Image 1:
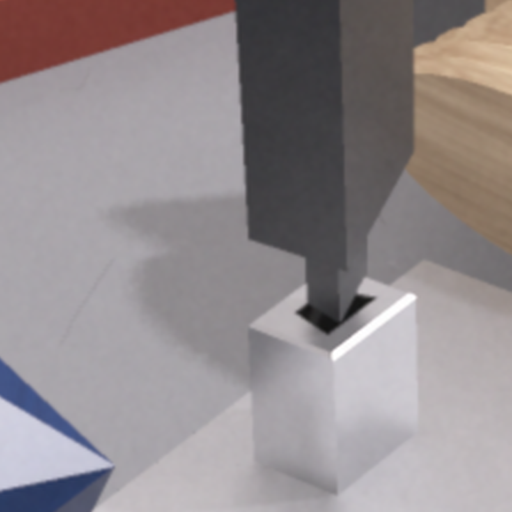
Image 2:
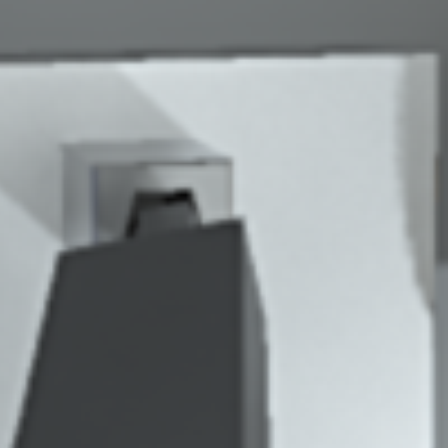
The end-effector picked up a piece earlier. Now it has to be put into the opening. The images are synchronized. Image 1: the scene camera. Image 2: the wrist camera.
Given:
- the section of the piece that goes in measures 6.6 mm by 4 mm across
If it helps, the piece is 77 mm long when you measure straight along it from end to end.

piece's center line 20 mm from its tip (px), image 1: (330, 162)
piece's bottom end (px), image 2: (169, 223)
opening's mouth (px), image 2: (164, 217)
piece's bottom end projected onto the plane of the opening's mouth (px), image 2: (166, 220)
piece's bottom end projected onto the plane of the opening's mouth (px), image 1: (335, 308)
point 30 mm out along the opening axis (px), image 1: (323, 37)

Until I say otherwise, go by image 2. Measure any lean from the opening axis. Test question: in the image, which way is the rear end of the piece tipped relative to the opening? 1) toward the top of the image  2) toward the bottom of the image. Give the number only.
2

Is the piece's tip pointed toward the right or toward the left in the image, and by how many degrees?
Toward the right, 15°

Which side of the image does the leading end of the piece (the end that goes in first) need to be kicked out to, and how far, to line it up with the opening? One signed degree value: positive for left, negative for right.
15°

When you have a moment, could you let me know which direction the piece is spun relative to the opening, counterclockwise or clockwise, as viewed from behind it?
Counterclockwise

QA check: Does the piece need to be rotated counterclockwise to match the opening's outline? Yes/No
No
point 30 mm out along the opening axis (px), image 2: (248, 278)
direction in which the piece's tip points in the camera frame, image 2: [-0.01, -0.38, 0.93]
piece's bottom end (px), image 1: (335, 296)
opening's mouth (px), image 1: (331, 308)
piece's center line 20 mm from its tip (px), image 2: (161, 310)

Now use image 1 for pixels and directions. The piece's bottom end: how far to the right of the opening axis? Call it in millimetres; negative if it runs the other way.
0
